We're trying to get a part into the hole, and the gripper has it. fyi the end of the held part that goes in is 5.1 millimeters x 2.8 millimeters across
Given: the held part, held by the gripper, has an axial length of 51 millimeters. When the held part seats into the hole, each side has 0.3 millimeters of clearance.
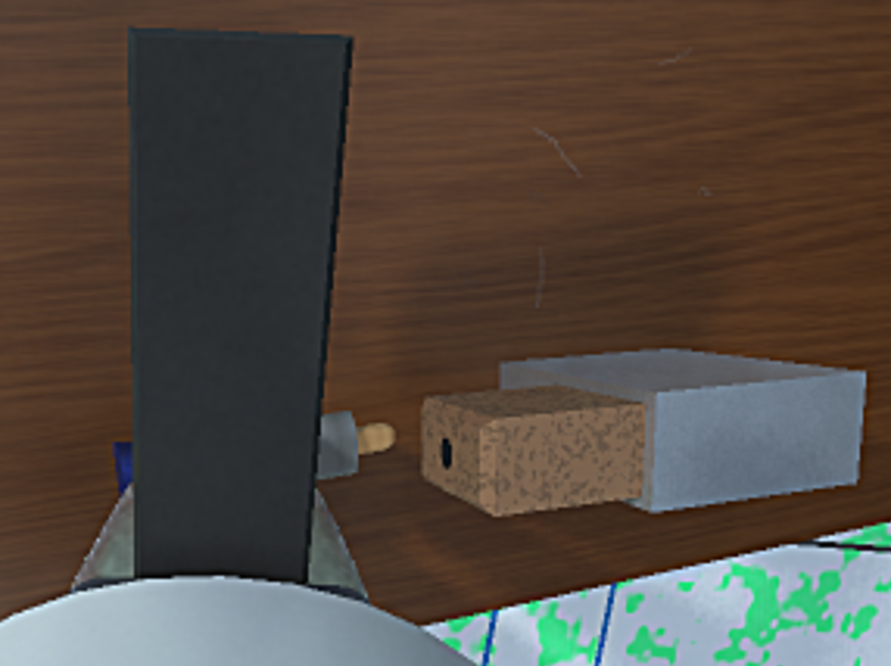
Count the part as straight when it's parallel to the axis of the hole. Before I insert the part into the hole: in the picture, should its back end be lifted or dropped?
Lifted
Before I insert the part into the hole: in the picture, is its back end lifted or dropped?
Dropped
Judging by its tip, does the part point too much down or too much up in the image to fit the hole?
up
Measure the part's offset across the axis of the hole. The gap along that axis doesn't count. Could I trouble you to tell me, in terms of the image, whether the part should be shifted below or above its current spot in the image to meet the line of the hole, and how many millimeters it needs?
Below, 4.4 mm
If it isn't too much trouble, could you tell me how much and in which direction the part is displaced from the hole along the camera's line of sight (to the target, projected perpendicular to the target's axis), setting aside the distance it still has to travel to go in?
5.4 mm away from the camera
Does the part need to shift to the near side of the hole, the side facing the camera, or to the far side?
near
